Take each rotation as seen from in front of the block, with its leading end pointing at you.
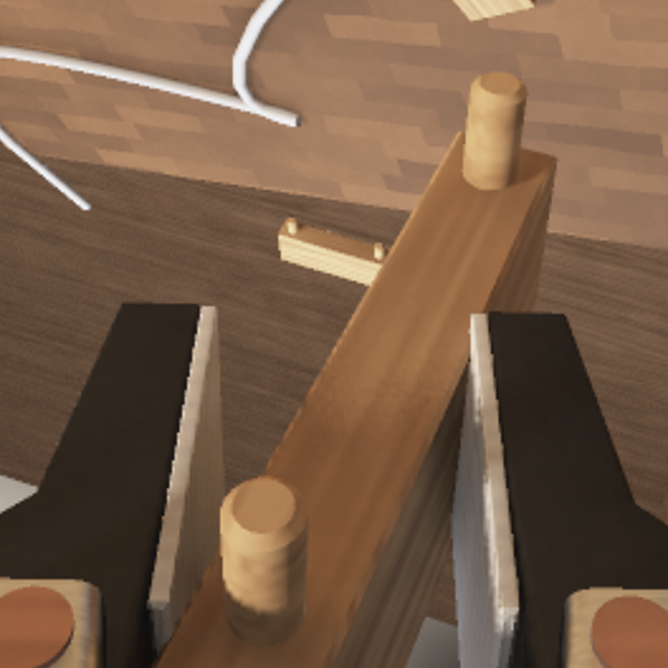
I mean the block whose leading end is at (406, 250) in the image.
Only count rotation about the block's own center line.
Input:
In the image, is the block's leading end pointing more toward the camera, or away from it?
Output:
Toward

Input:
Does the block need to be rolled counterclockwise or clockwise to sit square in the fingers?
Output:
Counterclockwise
